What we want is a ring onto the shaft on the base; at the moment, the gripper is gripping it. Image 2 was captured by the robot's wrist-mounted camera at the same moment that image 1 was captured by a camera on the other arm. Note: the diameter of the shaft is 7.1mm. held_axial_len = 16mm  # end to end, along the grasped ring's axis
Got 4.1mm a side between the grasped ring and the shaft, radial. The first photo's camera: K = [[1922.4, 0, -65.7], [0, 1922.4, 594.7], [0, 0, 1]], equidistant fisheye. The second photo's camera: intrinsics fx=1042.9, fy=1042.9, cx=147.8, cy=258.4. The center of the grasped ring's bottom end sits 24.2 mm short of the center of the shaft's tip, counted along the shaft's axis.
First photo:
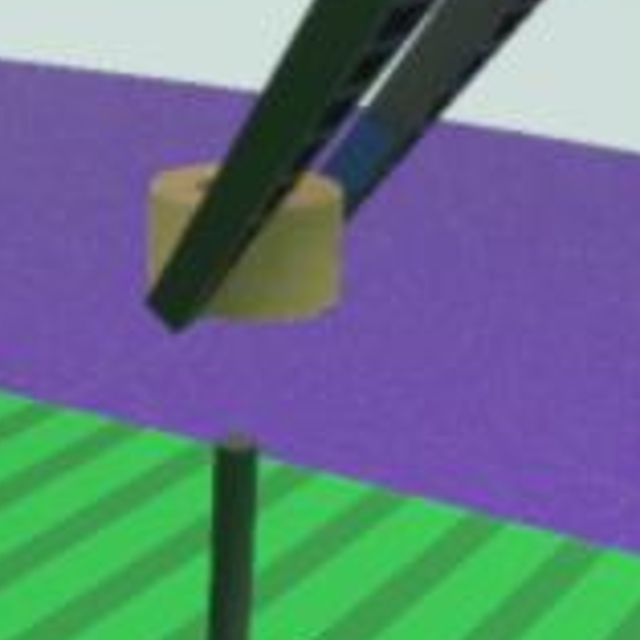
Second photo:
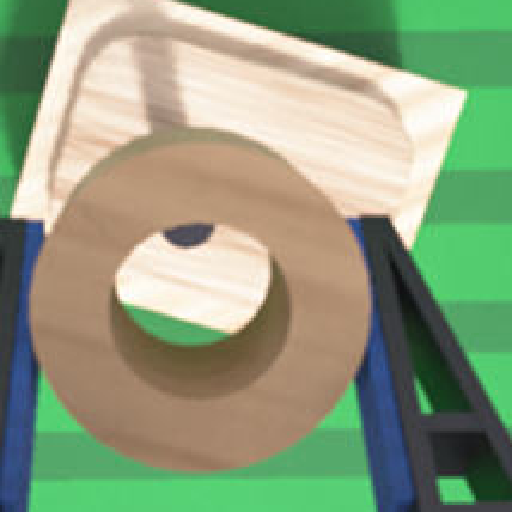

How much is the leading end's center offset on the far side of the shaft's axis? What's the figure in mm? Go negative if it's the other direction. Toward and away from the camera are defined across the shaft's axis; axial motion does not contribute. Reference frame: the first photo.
-0.6

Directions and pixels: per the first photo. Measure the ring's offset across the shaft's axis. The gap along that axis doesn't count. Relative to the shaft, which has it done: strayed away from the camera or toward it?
toward
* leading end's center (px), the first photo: (244, 292)
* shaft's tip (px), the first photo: (236, 441)
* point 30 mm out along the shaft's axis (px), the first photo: (242, 254)
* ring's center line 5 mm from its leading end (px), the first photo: (244, 260)
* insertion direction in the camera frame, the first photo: [0.03, 0.90, 0.44]
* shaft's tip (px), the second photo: (187, 220)
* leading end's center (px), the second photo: (192, 270)
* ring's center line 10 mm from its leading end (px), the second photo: (196, 294)
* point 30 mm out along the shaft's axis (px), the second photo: (198, 276)
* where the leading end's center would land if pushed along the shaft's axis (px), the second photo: (184, 226)
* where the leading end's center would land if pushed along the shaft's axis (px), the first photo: (239, 442)
